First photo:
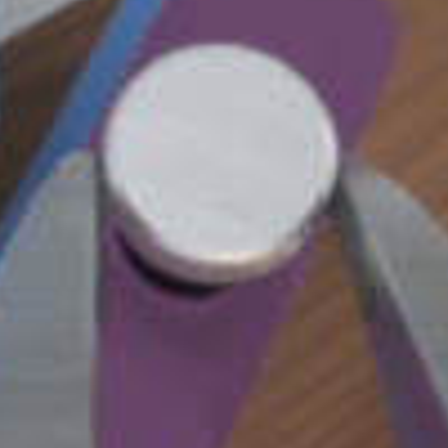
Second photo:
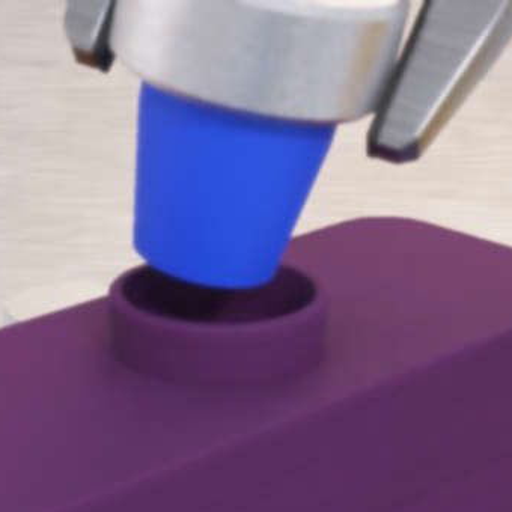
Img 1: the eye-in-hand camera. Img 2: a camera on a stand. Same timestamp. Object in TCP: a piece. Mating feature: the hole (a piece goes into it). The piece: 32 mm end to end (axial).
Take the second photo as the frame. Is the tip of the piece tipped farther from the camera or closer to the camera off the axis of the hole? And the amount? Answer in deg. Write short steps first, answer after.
If it were straight, the piece would be seen about 71° from end-on
It's seen about 68° from end-on
Its back end leans 71 - 68 = 3° closer to the camera, so its tip points farther from the camera
Answer: farther, 3°
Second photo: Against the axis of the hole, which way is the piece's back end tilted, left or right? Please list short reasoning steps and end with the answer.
Tip at (203, 255)
20 mm back along its center line: (245, 78)
If it were straight, that would be at (206, 71)
The difference has a component of 38.3 px right
At about 9.7 px/mm, that's 38.3 / 9.7 = 3.9 mm
Its back end leans asin(3.9 / 20) = 11° that way, so its tip points left
Answer: right
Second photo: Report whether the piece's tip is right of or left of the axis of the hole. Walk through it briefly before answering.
Tip at (203, 255), hole at (218, 288)
Gap along the axis ≈ 3.7 mm
Pushed straight in, it lands at (203, 287)
Its miss has a component of 15.4 px left
Scale that way ≈ 9.19 px/mm
Offset = 15.4 / 9.19 = 1.7 mm
Answer: left
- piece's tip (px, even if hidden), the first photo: (203, 220)
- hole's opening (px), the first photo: (186, 229)
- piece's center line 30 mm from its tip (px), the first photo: (220, 153)
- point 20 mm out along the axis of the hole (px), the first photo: (224, 188)
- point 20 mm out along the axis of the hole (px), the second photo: (222, 107)
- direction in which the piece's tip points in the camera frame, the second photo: [-0.19, 0.86, 0.47]
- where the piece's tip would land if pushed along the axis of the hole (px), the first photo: (196, 227)
